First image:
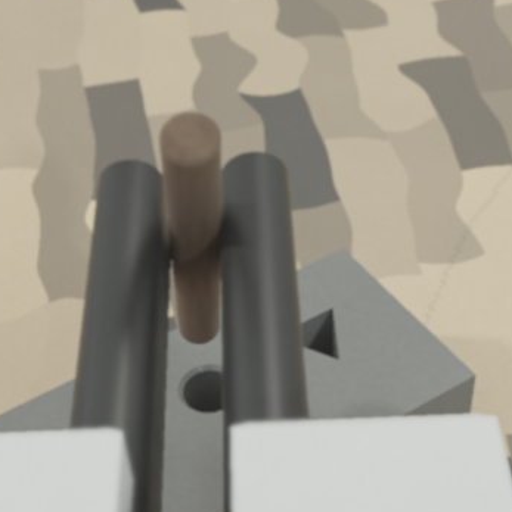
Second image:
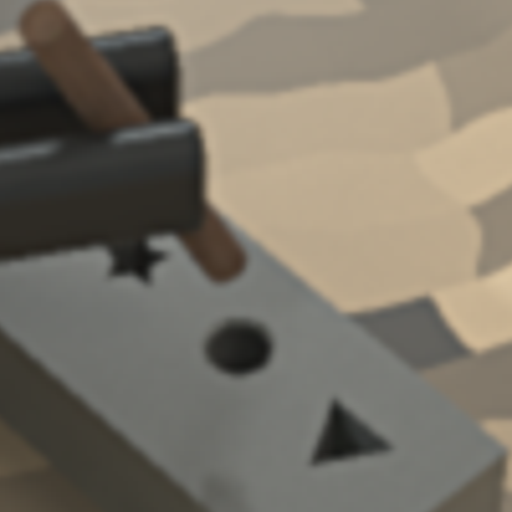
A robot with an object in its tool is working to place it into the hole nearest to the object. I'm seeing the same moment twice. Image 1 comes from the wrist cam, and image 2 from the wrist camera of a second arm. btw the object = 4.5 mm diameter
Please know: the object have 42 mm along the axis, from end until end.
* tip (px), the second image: (226, 264)
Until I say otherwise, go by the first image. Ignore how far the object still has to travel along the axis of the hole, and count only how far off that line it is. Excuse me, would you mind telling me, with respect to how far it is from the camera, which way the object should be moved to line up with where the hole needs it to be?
Farther from the camera
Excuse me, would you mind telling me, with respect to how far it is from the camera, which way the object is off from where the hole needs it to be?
Too near the camera
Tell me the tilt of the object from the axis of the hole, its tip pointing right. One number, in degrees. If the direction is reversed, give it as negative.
-1.4
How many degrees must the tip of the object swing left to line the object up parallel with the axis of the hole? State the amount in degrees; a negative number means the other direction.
-1.4
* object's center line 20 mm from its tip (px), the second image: (144, 155)
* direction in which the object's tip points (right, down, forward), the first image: [0.04, 0.40, 0.92]
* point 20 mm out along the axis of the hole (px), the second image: (240, 209)
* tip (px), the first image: (199, 325)
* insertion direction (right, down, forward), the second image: [-0.01, 0.53, 0.85]
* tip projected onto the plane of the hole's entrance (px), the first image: (208, 396)
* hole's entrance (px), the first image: (209, 388)
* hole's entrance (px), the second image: (238, 346)
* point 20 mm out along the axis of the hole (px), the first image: (194, 268)
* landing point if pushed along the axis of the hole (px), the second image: (225, 347)
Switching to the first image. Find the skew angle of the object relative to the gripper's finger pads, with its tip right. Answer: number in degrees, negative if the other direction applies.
-3.7
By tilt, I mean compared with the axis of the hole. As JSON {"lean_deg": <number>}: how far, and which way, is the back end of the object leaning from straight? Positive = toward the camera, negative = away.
{"lean_deg": 23.6}
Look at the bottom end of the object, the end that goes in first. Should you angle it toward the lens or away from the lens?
toward
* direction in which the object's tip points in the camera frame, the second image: [0.37, 0.36, 0.86]
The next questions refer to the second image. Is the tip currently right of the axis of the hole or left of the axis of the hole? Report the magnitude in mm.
1.2 mm left
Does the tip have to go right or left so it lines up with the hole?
right
